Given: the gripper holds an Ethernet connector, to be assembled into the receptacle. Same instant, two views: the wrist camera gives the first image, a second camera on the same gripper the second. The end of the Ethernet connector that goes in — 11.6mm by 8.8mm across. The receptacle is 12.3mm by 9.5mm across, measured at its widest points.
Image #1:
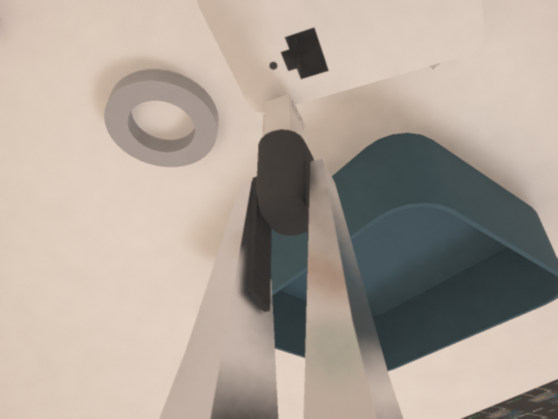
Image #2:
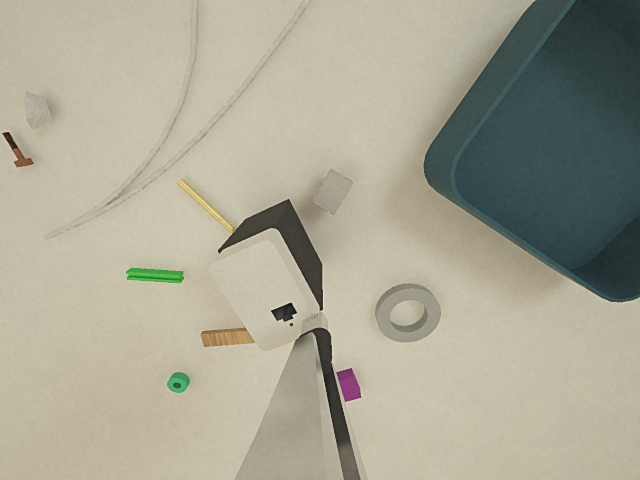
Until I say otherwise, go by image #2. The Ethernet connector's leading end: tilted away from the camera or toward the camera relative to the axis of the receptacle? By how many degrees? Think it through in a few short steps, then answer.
If it were straight, the Ethernet connector would be seen about 35° from end-on
It's seen about 35° from end-on
Its back end leans 35 - 35 = 0°
Final answer: 0°

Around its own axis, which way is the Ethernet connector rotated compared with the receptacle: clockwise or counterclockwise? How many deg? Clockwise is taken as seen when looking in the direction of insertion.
Counterclockwise, 4°

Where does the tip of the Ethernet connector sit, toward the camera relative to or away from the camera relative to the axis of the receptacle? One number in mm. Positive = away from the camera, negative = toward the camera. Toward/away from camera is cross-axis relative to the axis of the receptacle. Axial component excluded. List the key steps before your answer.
Image #2: leading end at x=315, y=320, receptacle at x=284, y=311
Image #1: leading end at x=286, y=114, receptacle at x=307, y=54
Let g be the gap along the axis, d the offset away from image #2's camera, and s the offset to the right in image #2
s ≈ 16.6 mm
In image #2 it looks 1.2 mm out along the axis: 0.57 g + 0.82 d - 0.08 s = 1.2
In image #1 it looks 14.3 mm out along the axis: 0.53 g - 0.26 d + 0.81 s = 14.3
Solving: g = 2.3 mm, d = 1.5 mm
Final answer: 1.5

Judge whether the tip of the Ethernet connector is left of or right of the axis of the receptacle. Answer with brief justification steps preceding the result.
Leading end at x=315, y=320, receptacle at x=284, y=311
Gap along the axis ≈ 2.3 mm
Pushed straight in, it lands at x=315, y=317
Its miss has a component of 31.5 px right
Scale that way ≈ 1.9 px/mm
Offset = 31.5 / 1.9 = 16.6 mm
Final answer: Right

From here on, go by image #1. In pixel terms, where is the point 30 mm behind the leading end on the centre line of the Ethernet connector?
x=287, y=200

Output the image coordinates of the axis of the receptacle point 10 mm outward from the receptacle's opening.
x=308, y=79

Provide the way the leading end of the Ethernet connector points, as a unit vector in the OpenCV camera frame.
[0.01, -0.76, 0.65]

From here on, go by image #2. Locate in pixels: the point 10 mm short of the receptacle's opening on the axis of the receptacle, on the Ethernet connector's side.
x=281, y=323

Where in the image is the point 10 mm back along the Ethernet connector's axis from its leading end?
x=314, y=332

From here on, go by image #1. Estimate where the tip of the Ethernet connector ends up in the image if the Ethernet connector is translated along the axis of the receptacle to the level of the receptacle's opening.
x=286, y=108
